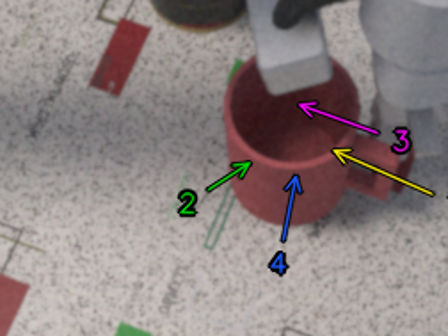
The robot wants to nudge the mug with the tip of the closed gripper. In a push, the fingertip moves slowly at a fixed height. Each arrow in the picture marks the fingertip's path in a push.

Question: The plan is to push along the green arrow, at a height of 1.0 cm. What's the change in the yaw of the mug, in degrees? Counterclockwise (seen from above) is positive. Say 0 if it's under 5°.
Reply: -17
